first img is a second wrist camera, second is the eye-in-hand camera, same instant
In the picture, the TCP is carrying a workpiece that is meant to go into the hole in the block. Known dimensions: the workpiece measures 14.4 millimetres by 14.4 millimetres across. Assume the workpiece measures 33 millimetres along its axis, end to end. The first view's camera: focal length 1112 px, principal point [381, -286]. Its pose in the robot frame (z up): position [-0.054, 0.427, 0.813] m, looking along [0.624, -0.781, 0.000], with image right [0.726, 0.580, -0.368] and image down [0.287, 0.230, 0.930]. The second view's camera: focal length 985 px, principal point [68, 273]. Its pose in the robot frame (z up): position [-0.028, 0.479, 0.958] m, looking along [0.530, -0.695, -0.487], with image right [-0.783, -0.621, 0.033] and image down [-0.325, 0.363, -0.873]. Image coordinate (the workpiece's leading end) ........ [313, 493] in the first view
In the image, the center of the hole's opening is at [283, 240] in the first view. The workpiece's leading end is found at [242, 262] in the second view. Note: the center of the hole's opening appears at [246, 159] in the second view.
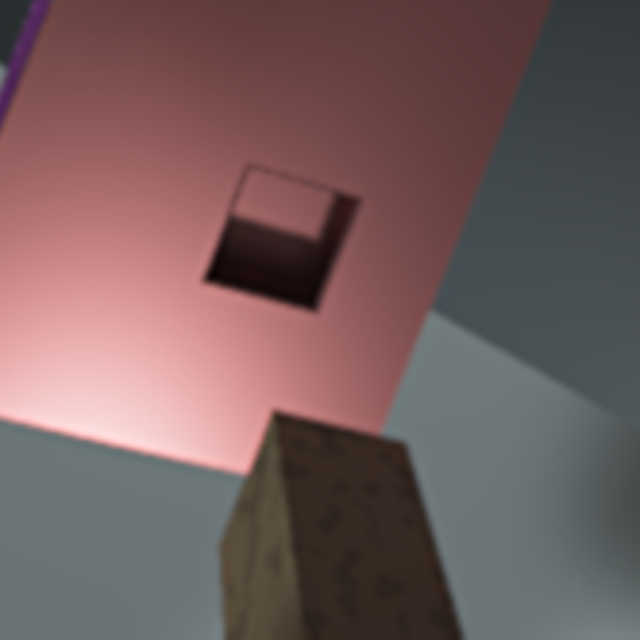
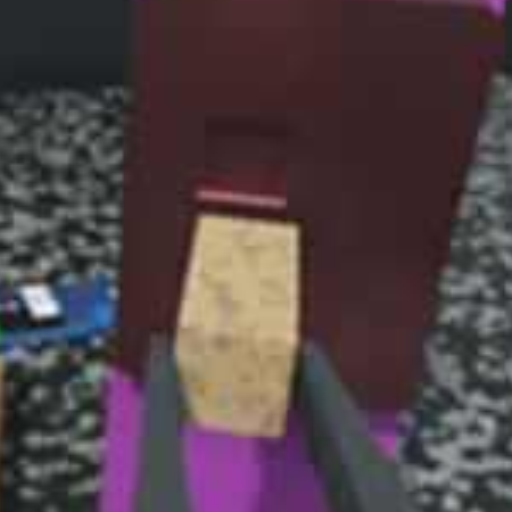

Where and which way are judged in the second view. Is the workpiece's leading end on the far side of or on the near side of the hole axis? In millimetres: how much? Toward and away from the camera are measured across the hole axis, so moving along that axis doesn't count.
1.0 mm to the near side

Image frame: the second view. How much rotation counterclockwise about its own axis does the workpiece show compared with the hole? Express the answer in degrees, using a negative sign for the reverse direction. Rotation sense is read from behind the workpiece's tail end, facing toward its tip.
0

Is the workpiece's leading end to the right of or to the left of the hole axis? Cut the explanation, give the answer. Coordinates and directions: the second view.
right

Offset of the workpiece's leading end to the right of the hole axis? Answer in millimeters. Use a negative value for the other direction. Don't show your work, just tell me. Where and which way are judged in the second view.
1.4

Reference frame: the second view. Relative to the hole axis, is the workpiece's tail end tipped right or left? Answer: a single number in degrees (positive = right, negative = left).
0

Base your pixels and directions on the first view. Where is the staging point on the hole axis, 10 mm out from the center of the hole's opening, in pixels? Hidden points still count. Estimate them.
[291, 281]

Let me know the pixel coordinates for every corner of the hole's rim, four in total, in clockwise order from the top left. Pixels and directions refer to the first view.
[249, 168], [359, 201], [316, 309], [205, 280]

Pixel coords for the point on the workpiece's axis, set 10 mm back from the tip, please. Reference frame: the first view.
[328, 577]

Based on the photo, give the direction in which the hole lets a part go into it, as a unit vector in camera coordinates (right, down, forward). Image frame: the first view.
[-0.19, -0.08, 0.98]

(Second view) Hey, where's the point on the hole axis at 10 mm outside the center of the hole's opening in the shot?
[243, 179]

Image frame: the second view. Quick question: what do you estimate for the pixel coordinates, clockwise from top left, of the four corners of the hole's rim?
[208, 115], [295, 124], [283, 202], [200, 193]

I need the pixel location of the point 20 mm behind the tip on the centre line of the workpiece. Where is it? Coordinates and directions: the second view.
[235, 330]

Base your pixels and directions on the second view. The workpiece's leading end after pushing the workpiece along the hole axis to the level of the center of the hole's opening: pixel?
[254, 155]

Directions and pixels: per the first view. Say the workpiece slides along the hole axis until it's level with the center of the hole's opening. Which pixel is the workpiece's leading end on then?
[270, 244]

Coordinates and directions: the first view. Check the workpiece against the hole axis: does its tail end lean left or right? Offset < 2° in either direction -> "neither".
neither
